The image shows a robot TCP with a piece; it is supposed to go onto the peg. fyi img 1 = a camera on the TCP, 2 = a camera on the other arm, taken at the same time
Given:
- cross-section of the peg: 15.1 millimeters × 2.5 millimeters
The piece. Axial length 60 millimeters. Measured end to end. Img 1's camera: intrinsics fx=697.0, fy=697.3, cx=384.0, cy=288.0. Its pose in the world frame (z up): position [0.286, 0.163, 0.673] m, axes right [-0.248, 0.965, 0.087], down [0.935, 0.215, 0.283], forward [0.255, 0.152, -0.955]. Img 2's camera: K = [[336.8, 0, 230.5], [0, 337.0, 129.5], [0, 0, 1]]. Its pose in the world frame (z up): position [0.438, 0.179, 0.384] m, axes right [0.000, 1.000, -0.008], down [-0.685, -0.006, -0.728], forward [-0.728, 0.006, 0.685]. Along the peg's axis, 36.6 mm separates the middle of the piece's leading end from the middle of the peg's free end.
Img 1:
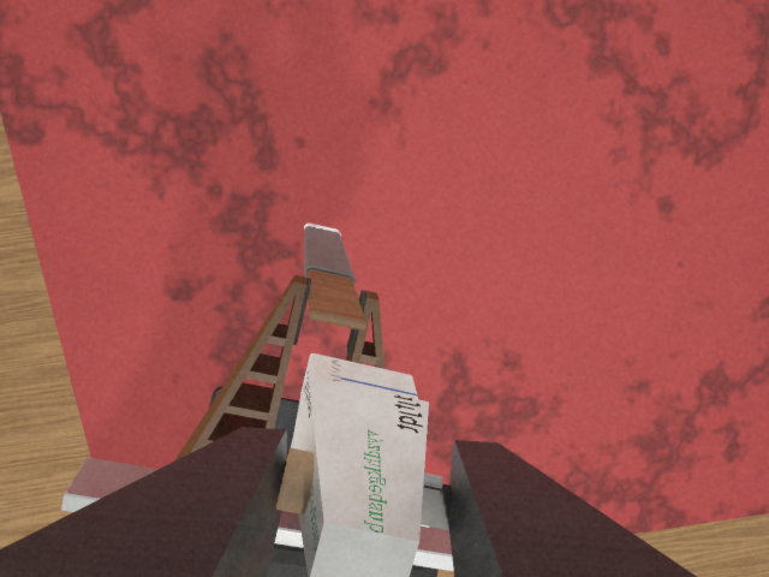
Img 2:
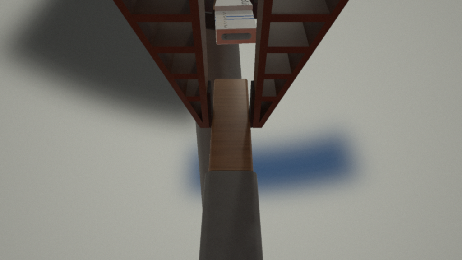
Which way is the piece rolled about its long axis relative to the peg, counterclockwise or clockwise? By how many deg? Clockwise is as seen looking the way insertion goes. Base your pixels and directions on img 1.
0°

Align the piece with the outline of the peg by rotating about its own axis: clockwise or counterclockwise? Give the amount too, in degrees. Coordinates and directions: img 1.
0°

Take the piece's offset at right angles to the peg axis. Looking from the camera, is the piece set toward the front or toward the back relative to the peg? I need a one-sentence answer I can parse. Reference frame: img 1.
It is set toward the back.

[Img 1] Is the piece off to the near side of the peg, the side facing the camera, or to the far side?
far

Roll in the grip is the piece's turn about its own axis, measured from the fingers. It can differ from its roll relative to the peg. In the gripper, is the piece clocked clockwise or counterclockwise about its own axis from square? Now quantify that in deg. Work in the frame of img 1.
11° clockwise

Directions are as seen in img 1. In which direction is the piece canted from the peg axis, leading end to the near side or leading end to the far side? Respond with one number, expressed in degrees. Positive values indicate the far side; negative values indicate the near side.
+1

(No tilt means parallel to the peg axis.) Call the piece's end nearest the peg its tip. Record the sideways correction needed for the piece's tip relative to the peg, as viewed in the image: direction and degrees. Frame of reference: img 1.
Left, 3°

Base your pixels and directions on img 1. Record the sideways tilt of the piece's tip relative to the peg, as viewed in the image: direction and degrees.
Right, 3°

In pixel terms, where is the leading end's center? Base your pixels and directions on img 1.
(357,383)

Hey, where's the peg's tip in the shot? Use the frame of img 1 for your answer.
(338,321)

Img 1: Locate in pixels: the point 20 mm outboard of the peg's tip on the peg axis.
(342,344)

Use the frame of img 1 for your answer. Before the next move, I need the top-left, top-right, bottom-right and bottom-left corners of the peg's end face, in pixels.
(312,313), (364,324), (363,329), (311,318)

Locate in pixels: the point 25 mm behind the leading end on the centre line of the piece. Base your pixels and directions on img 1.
(359,435)

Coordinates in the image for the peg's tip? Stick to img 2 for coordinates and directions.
(231,80)

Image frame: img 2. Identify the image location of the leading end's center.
(236,36)

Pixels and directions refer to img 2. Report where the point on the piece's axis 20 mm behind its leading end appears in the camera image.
(233,19)

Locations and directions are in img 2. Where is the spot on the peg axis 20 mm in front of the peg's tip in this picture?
(231,57)

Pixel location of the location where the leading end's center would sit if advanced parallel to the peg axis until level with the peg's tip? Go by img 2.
(237,75)

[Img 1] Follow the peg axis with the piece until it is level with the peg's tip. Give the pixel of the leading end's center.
(346,333)
